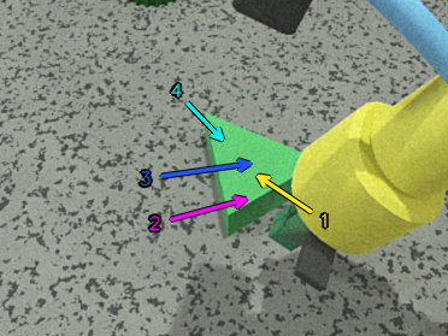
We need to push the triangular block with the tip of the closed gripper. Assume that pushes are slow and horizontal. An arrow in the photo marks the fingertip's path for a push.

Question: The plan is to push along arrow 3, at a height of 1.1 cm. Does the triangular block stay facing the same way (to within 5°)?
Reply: No.
